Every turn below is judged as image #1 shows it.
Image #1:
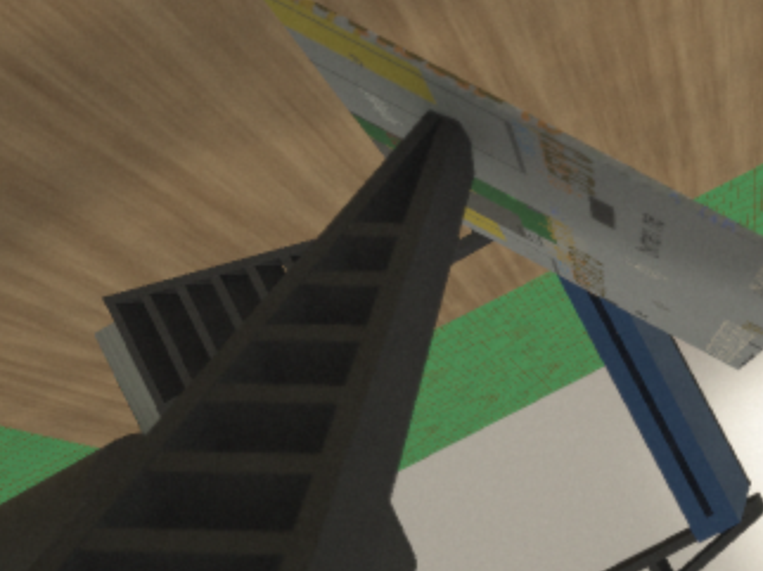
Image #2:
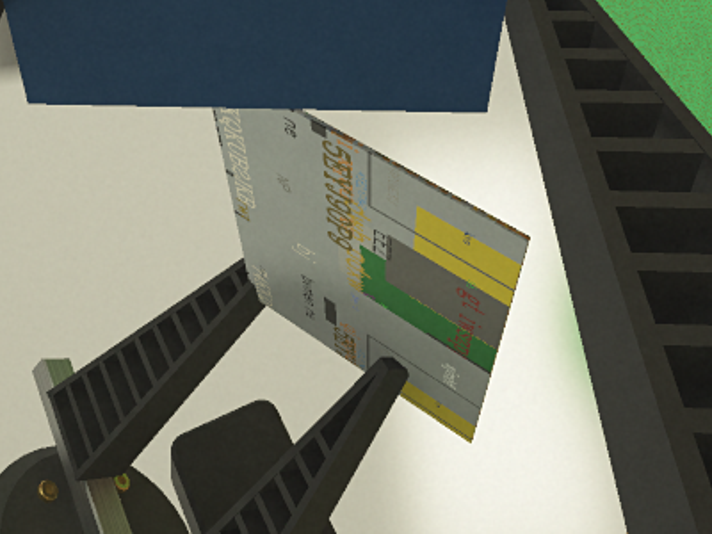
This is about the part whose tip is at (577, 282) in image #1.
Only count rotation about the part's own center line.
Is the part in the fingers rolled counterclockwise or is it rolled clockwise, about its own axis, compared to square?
clockwise

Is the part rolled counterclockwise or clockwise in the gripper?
clockwise
